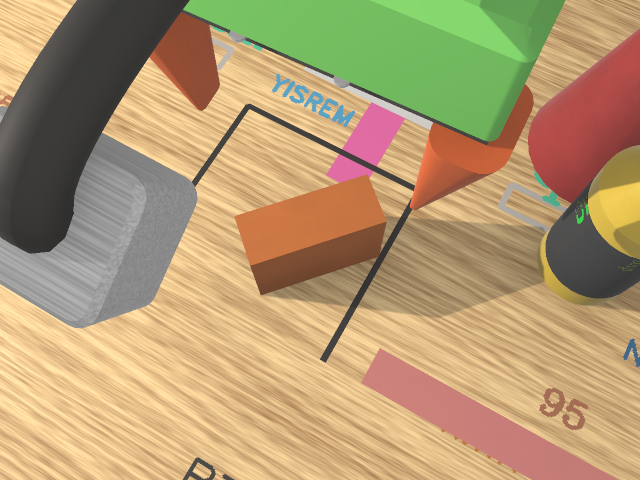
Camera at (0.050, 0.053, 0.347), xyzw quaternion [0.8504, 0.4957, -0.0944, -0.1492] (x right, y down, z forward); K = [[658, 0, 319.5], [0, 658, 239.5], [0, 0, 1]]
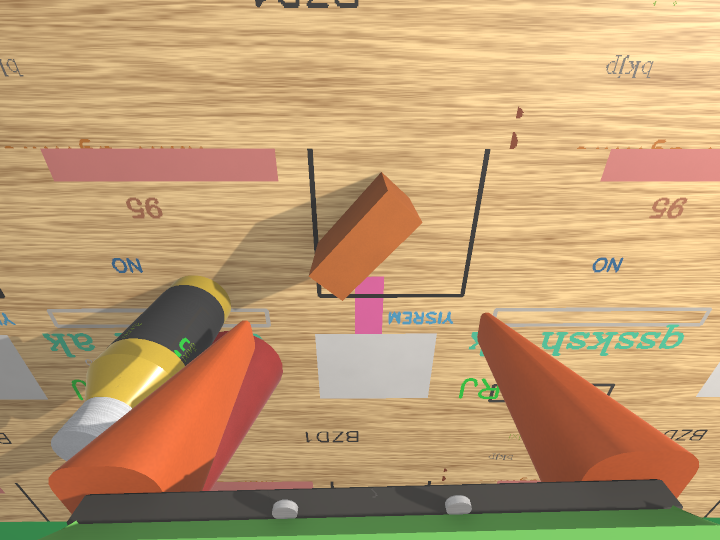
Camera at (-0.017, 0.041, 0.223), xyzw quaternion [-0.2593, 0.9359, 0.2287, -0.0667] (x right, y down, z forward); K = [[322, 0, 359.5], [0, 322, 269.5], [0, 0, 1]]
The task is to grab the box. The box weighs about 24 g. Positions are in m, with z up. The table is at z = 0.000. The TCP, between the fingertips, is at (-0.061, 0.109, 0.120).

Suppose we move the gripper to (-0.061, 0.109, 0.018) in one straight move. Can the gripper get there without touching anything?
Yes

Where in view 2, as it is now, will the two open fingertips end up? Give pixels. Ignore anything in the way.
(296, 237) and (428, 233)

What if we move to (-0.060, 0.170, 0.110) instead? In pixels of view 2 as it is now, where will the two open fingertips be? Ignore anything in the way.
(209, 403) and (389, 397)

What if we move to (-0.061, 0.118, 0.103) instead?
(255, 324) and (452, 317)

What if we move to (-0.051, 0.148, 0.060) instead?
(241, 308) and (390, 303)

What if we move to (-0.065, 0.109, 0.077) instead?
(284, 283) and (456, 278)
